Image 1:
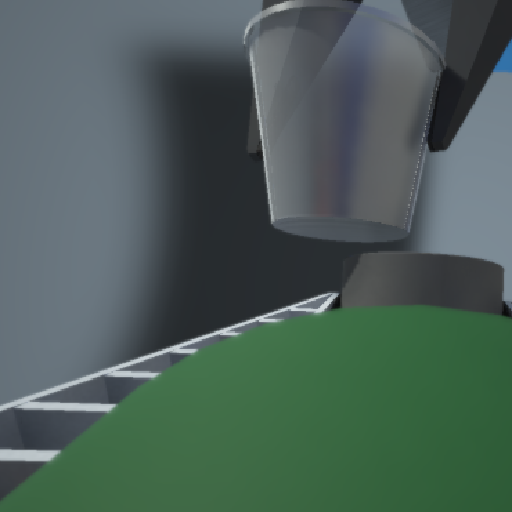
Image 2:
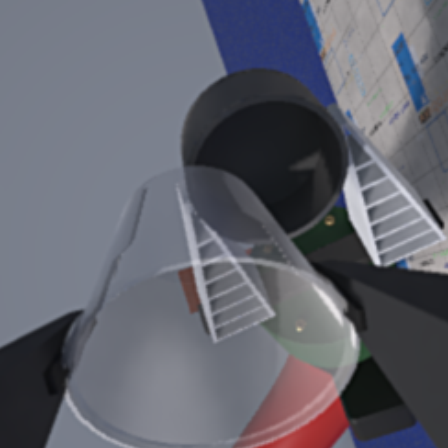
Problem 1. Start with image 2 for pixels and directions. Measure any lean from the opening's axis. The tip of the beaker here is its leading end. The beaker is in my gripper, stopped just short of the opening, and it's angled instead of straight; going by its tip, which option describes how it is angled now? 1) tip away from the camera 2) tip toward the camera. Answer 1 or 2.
2

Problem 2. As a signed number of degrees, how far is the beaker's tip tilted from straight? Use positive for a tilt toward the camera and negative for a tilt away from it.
+2°

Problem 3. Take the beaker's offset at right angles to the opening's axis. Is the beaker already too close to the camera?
No

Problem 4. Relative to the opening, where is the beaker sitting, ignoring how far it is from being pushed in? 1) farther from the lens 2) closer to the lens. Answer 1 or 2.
1

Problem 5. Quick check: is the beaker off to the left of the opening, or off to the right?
It's off to the left.

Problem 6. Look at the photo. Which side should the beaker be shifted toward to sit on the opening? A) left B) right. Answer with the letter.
B
